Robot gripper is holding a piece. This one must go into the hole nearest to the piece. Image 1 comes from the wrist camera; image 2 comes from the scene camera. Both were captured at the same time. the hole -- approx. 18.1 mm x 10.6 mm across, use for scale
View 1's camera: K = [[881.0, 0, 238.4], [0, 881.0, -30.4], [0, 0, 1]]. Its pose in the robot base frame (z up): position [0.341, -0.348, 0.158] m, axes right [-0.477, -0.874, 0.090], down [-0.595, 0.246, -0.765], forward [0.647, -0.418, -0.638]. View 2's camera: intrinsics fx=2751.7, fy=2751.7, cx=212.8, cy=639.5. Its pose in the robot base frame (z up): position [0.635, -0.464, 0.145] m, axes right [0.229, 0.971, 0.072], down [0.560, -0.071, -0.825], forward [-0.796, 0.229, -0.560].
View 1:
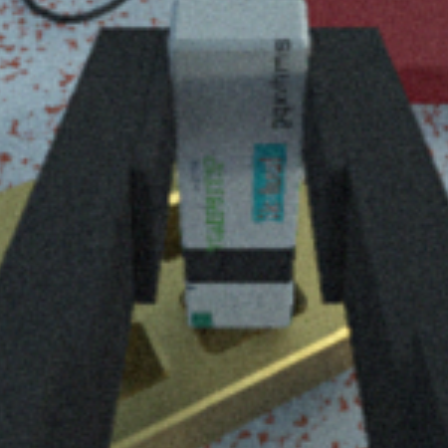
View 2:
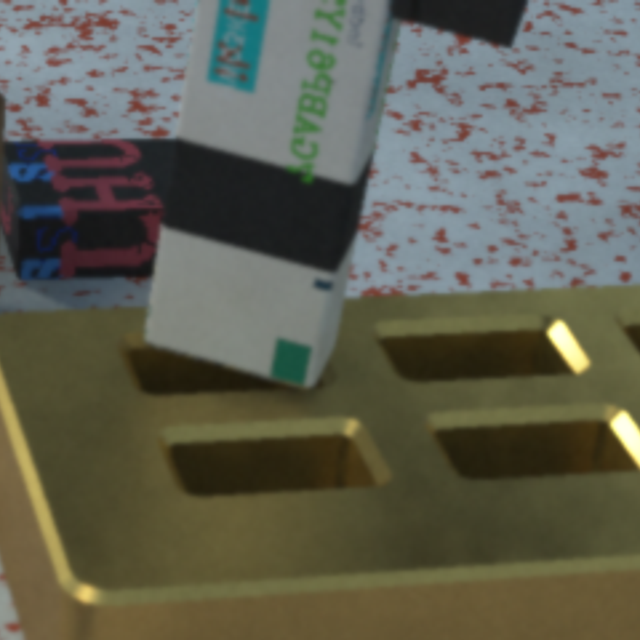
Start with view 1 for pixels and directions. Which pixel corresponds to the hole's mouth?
(243, 301)

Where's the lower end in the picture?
(238, 302)

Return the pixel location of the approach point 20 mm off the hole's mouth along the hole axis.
(255, 234)

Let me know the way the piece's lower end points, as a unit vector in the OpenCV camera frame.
[0.00, 0.79, 0.61]

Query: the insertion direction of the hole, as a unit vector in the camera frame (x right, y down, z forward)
[-0.09, 0.76, 0.64]

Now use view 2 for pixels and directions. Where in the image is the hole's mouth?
(226, 359)

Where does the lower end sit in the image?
(238, 348)

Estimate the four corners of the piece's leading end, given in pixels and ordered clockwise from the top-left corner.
(174, 308), (324, 350), (304, 389), (151, 346)

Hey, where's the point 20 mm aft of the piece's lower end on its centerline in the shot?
(271, 167)

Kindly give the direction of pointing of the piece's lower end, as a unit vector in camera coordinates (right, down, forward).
[-0.15, 0.78, 0.60]

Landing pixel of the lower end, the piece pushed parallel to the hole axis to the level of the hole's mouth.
(238, 357)

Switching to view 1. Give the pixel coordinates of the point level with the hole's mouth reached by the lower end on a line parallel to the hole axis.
(238, 305)

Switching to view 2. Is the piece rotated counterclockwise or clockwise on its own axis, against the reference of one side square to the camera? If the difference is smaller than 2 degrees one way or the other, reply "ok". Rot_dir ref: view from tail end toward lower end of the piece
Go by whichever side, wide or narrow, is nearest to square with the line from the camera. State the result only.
Clockwise

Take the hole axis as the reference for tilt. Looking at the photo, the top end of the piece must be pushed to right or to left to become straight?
left

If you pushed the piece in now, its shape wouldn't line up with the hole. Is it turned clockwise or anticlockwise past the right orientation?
It's turned clockwise past it.

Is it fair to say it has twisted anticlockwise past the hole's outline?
No
